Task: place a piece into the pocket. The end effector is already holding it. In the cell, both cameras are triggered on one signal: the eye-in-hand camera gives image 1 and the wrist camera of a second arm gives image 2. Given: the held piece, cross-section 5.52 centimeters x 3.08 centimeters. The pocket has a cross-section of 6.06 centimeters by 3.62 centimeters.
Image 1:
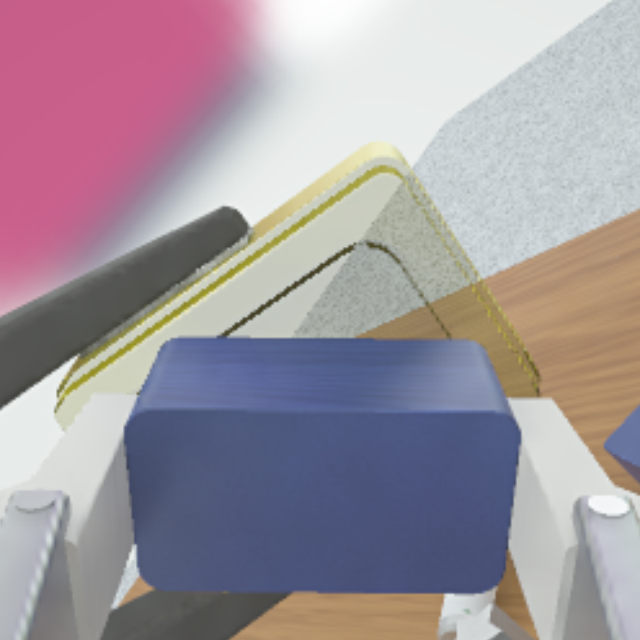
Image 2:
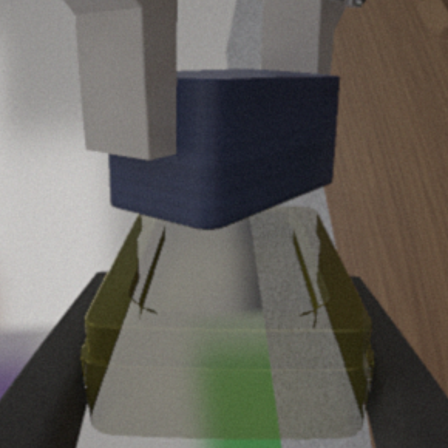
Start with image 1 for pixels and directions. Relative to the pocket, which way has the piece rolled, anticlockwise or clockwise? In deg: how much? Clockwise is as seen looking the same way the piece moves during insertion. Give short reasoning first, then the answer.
Across its leading end, its midline runs from (162,420) to (483,424)
Matched to the pocket, that would run from (197,502) to (460,334)
So it's rolled about 36° clockwise
Answer: Clockwise, 36°

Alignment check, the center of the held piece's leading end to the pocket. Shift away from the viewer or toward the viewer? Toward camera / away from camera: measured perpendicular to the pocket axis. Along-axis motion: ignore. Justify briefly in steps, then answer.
Image 1: leading end at (322,422), pocket at (296,408)
Image 2: leading end at (231,191), pocket at (229,249)
Let g be the gap along the axis, d the offset away from image 1's camera, and s the offset to the right in image 1
s ≈ 4.8 mm
In image 1 it looks 2.1 mm out along the axis: 0.42 g + 0.91 d - 0.03 s = 2.1
In image 2 it looks 14.1 mm out along the axis: 0.93 g - 0.22 d + 0.28 s = 14.1
Solving: g = 12.9 mm, d = -3.5 mm
Answer: Away
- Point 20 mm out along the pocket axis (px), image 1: (292,458)
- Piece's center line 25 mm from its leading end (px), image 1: (322,495)
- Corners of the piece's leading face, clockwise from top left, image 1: (155,335), (491,339), (475,501), (168,498)
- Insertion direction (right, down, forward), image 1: [0.00, -0.46, 0.89]
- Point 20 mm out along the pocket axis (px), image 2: (231,167)
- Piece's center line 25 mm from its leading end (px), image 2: (234,87)
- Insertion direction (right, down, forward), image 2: [-0.03, 0.91, 0.40]
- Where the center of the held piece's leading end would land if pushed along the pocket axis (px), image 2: (230,241)
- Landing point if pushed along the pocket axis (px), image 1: (323,392)
